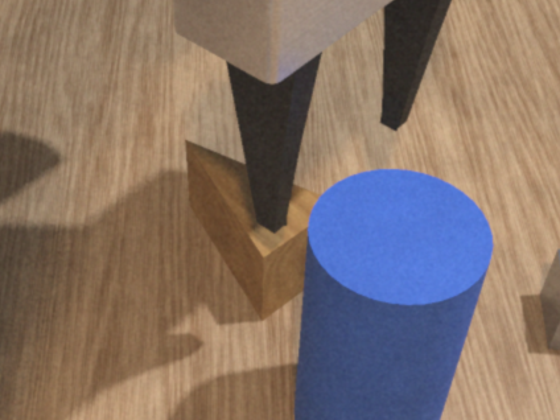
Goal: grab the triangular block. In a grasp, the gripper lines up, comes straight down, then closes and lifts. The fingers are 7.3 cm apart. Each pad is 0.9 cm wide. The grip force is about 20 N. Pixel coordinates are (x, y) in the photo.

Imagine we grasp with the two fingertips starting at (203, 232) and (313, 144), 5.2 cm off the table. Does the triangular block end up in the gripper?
No
